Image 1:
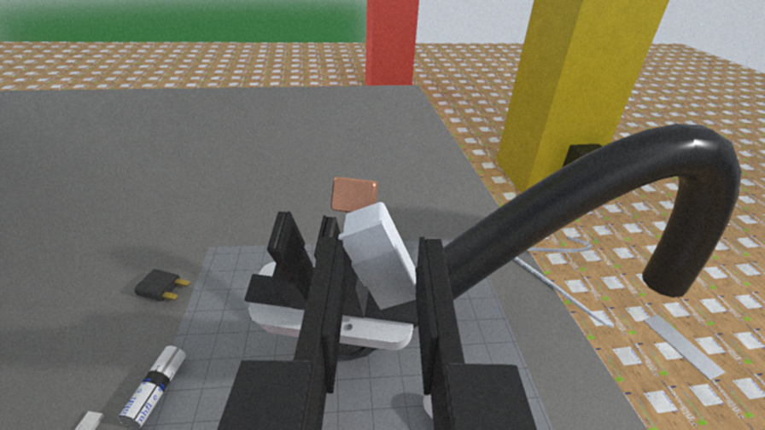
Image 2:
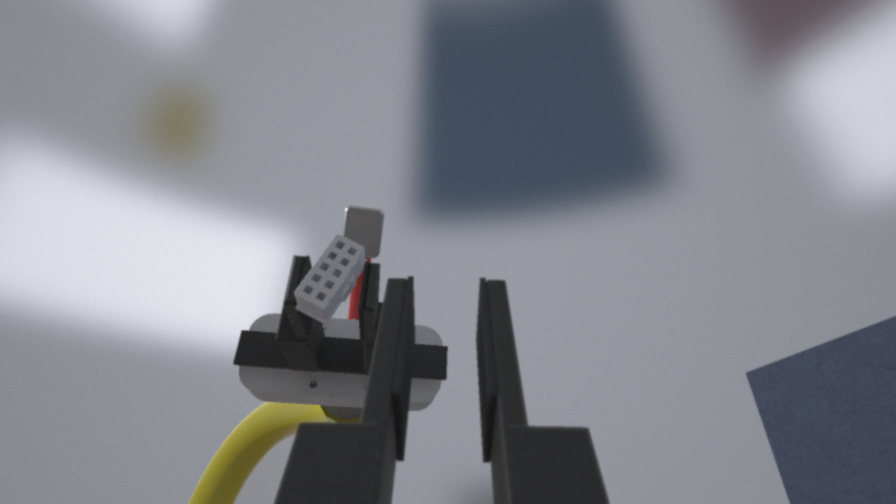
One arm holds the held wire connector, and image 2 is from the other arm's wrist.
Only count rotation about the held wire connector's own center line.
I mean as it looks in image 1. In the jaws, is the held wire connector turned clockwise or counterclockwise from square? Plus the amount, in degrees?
Counterclockwise, 24°

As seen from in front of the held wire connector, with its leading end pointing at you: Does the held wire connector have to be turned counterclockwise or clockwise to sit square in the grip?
Counterclockwise

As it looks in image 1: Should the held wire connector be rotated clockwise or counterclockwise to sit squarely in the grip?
Clockwise

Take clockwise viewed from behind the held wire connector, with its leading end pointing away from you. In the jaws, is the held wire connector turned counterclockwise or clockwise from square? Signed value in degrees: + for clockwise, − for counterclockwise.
-24
